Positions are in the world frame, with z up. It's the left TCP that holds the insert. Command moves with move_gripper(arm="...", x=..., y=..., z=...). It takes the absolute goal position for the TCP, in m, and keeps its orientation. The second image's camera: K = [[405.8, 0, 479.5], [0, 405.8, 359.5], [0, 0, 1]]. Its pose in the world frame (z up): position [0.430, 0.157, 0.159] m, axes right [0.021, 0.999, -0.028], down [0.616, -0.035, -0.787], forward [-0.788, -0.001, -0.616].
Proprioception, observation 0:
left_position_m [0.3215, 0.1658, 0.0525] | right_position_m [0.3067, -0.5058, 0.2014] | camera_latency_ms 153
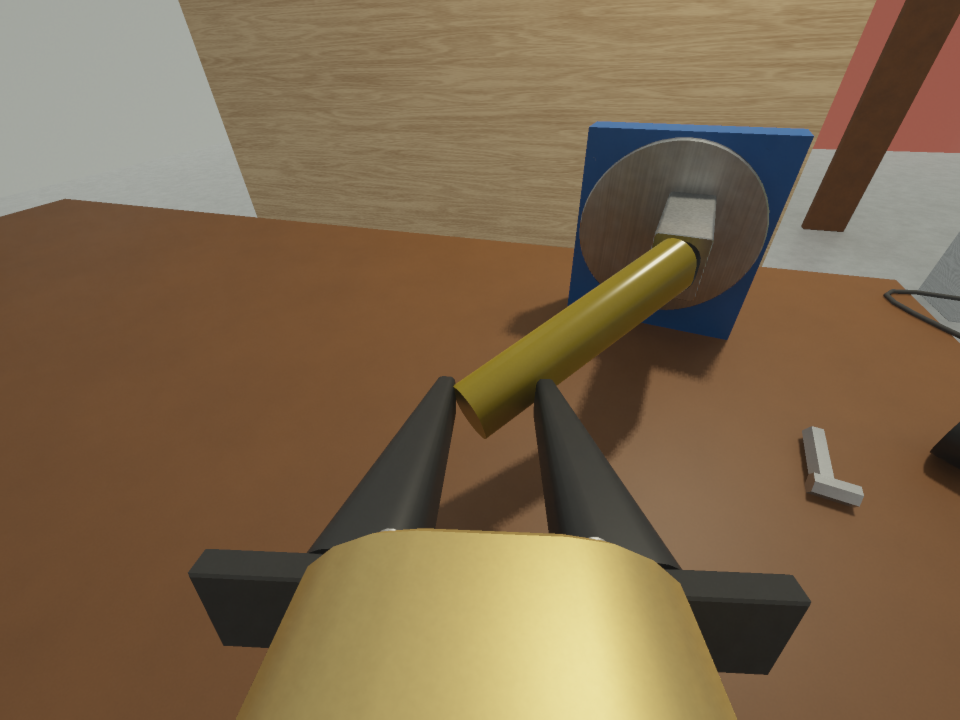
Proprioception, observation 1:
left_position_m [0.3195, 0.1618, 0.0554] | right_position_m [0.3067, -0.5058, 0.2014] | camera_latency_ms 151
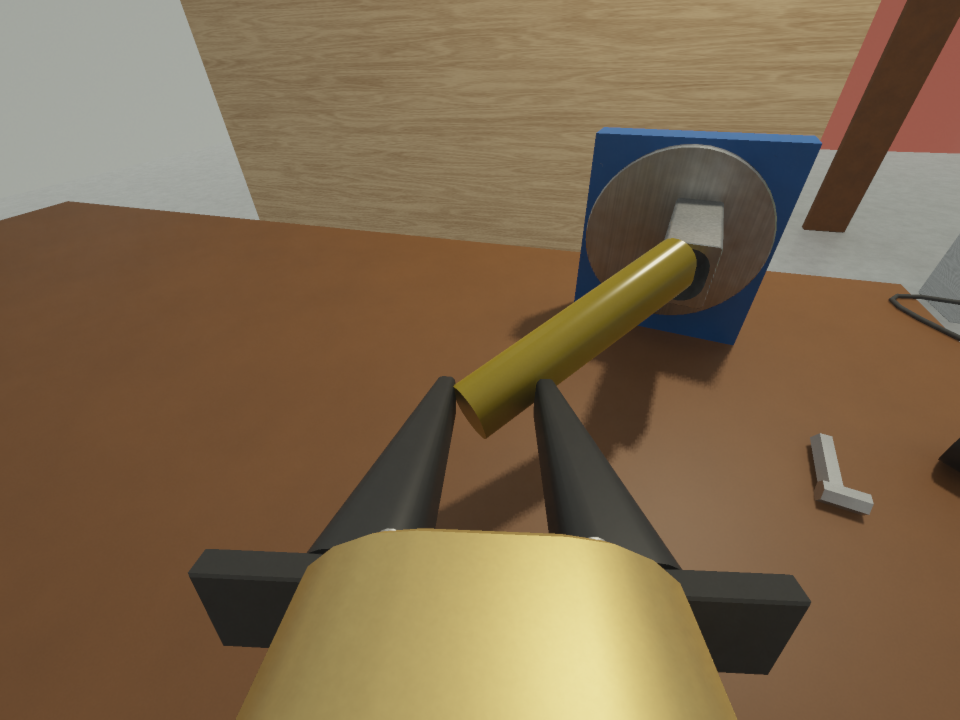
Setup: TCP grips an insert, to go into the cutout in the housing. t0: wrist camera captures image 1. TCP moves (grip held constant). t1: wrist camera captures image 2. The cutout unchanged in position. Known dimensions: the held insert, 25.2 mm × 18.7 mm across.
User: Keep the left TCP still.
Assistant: move_gripper(arm="left", x=0.3195, y=0.1618, z=0.0554)
